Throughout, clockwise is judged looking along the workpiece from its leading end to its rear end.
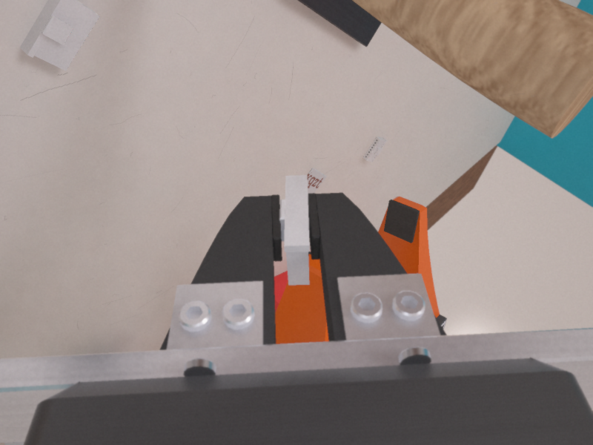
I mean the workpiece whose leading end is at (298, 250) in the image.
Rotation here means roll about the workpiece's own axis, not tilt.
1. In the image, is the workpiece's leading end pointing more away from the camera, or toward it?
Away

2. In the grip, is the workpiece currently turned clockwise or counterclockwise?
Counterclockwise
